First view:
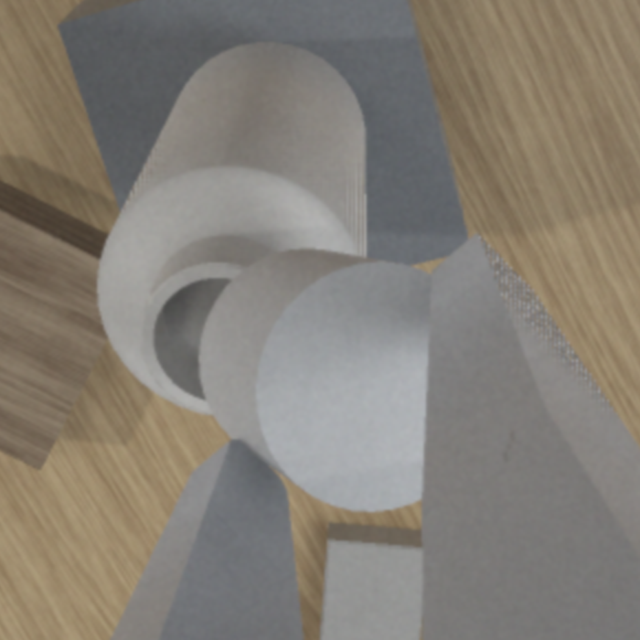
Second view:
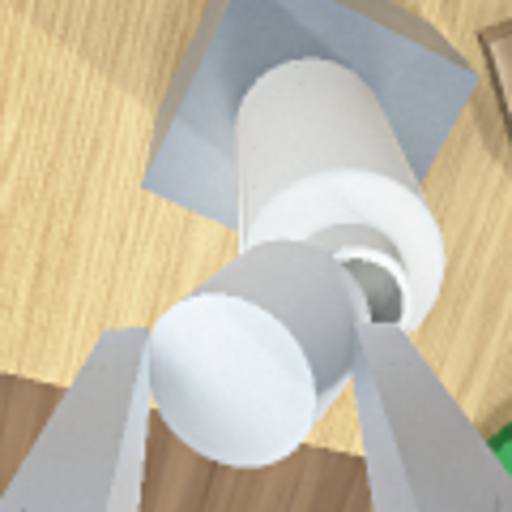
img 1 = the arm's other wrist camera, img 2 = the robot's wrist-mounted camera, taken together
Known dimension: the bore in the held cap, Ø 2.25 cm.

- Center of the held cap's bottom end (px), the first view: (304, 356)
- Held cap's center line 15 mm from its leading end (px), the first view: (347, 375)
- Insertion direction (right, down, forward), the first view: [0.10, -0.35, 0.93]
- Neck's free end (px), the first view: (220, 341)
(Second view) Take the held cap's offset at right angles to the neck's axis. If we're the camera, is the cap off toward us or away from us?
toward us
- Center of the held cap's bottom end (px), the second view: (293, 318)
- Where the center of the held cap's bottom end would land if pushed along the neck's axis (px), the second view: (288, 281)
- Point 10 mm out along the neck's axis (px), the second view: (359, 334)
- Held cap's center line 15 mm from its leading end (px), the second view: (254, 357)
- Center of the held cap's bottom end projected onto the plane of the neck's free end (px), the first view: (308, 313)
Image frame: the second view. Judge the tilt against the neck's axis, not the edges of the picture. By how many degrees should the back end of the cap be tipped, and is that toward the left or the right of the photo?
24°, toward the right.
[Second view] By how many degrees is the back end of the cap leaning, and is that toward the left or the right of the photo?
24°, toward the left.
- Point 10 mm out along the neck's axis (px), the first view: (212, 372)
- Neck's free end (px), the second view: (353, 306)
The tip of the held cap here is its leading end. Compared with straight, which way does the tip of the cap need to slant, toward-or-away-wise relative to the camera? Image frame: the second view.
Toward the camera
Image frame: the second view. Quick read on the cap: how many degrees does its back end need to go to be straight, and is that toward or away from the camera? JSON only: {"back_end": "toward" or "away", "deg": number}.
{"back_end": "away", "deg": 8}
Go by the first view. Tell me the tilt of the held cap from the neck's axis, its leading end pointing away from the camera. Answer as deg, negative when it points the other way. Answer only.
19
